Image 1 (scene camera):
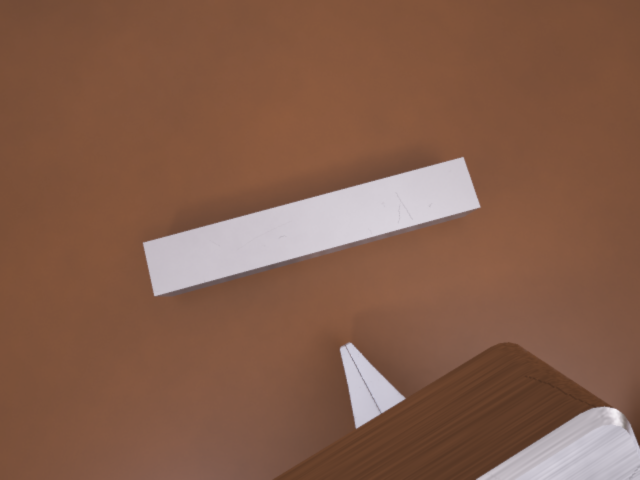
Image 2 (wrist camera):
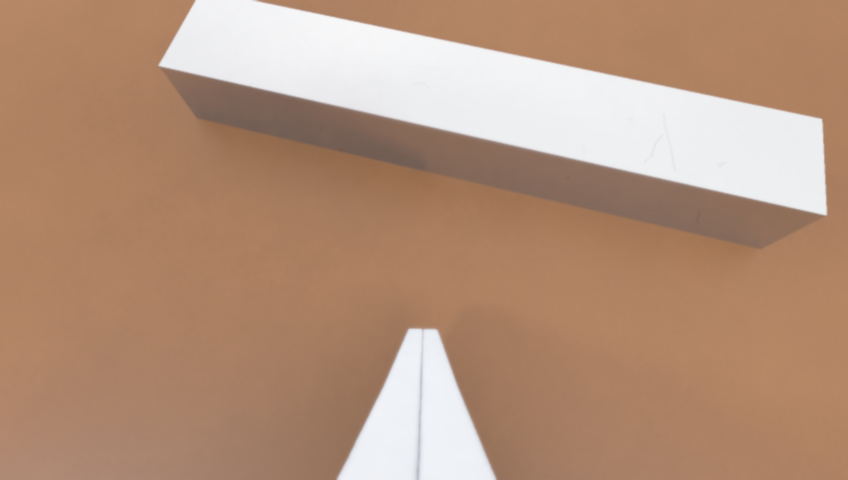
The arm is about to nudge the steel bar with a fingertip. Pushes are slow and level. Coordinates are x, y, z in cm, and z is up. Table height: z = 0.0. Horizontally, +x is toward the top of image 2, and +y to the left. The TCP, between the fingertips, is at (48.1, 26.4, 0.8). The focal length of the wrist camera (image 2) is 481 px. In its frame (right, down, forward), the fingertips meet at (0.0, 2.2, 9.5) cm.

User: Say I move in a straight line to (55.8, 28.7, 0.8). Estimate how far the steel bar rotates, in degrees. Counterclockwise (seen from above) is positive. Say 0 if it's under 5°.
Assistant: -20

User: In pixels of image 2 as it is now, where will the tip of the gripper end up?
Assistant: (332, 45)

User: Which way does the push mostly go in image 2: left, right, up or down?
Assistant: up

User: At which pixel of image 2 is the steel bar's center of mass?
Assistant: (479, 118)

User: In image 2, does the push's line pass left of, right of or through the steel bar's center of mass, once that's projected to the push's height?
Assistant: Left of it

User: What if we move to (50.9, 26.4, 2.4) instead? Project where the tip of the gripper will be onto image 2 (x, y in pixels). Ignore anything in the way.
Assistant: (422, 187)
